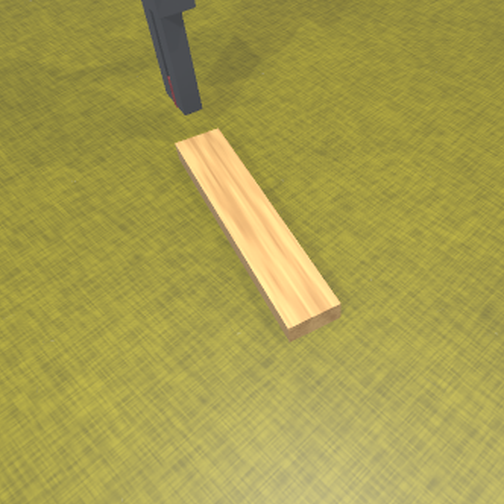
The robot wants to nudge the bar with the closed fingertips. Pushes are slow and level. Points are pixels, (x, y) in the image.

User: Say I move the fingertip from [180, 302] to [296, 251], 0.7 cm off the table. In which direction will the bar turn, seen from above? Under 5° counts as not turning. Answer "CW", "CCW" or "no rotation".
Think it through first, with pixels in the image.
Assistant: In the image, it goes mostly right.
The center of mass is at [249, 222].
The push's line passes below the center of mass.
Pushing right, below the center of mass, turns it counterclockwise.
Answer: CCW
